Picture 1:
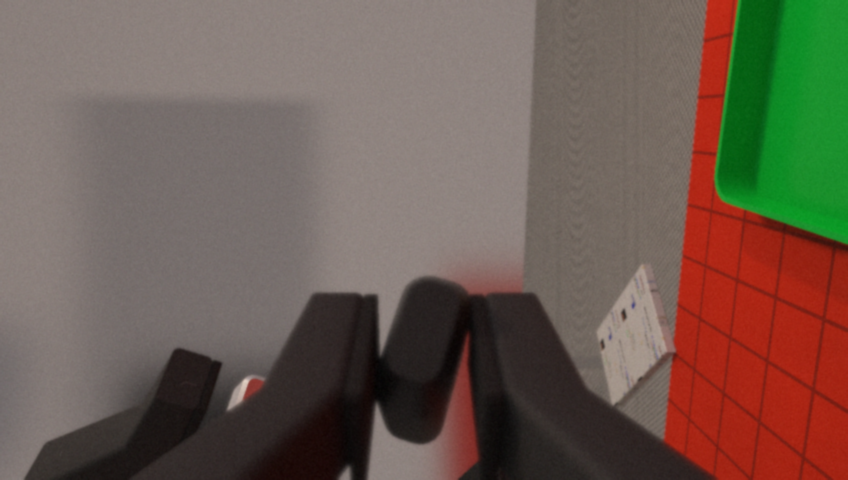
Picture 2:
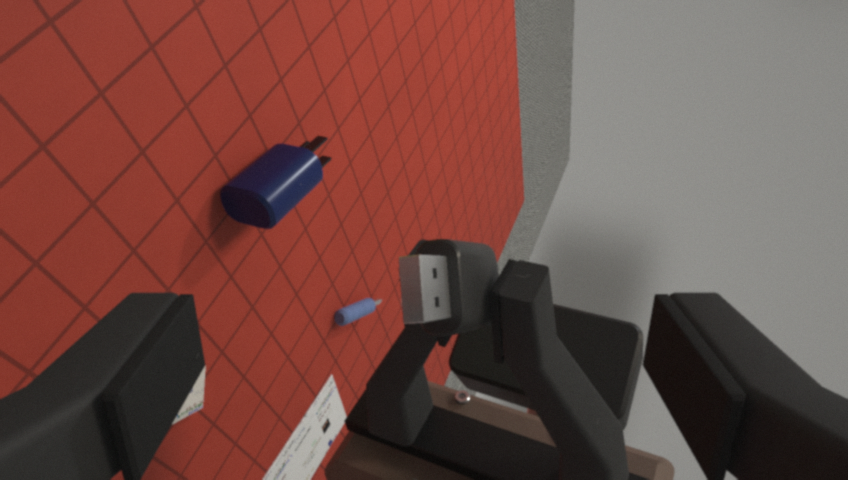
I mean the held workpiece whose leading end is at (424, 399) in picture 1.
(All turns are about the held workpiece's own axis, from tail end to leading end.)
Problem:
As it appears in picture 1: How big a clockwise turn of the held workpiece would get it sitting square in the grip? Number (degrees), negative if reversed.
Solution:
-16.9
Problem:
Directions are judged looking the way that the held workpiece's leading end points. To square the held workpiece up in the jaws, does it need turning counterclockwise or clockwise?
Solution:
Counterclockwise
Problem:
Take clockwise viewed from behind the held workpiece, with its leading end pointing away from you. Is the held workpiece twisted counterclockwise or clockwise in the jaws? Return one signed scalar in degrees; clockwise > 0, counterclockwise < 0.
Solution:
16.9
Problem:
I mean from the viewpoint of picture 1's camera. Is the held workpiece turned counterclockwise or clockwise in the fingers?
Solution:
Clockwise
